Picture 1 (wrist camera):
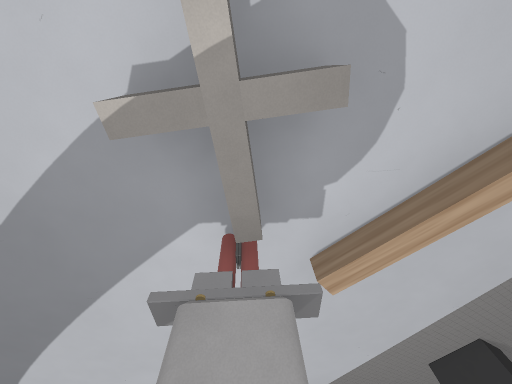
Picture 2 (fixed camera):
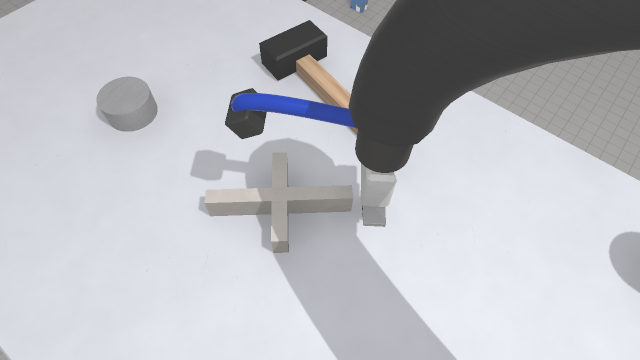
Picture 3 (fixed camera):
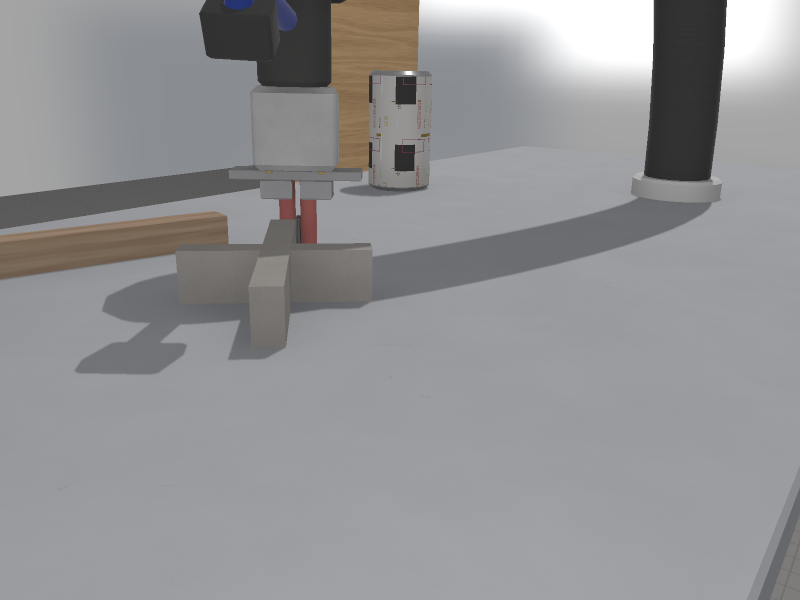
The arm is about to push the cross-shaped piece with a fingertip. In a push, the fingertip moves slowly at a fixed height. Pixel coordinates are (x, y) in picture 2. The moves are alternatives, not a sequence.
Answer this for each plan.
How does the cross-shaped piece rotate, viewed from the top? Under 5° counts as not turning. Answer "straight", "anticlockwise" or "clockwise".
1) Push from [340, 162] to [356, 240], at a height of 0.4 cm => clockwise
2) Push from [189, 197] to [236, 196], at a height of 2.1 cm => straight
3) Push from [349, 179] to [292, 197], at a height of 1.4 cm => clockwise
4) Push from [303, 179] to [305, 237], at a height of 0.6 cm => clockwise
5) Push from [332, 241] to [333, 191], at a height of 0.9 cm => anticlockwise
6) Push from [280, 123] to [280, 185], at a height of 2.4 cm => straight
